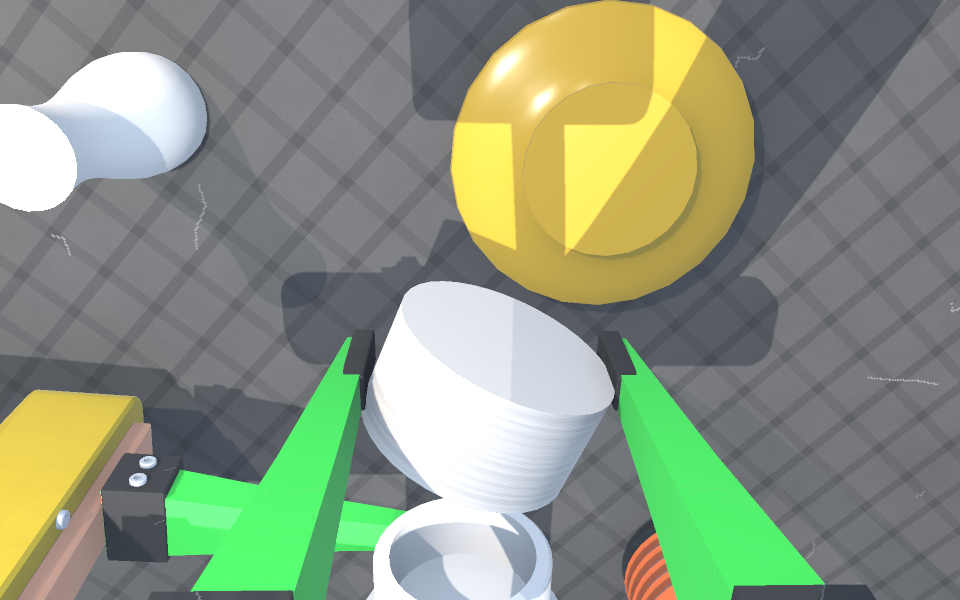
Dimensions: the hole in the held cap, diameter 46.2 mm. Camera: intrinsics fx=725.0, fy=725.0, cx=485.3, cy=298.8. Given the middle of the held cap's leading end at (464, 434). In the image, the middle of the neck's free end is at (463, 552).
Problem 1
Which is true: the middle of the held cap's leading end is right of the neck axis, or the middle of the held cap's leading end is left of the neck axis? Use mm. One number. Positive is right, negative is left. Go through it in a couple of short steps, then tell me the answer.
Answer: Leading end at (464, 434), neck at (463, 552)
Gap along the axis ≈ 35.1 mm
Pushed straight on, it lands at (463, 551)
Its miss has a component of 0.2 px right
Scale that way ≈ 3.99 px/mm
Offset = 0.2 / 3.99 = 0.1 mm
=> 0.1
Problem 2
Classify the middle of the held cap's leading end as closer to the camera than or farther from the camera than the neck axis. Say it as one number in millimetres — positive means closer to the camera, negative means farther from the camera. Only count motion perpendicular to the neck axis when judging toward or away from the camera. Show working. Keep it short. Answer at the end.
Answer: Leading end at (464, 434), neck at (463, 552)
Gap along the axis ≈ 35.1 mm
Pushed straight on, it lands at (463, 551)
Its miss has a component of 1.1 px farther from the camera
Scale that way ≈ 2.88 px/mm
Offset = 1.1 / 2.88 = 0.4 mm
=> -0.4
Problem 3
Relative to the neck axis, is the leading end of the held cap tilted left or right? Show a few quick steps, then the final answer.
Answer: Leading end at (464, 434)
20 mm back along its center line: (499, 364)
If it were straight, that would be at (465, 357)
The difference has a component of 33.5 px right
At about 4.53 px/mm, that's 33.5 / 4.53 = 7.4 mm
Its tail end leans asin(7.4 / 20) = 22° that way, so its leading end points left
=> Left
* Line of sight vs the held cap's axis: 58°
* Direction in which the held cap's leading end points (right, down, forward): [-0.39, 0.84, 0.37]
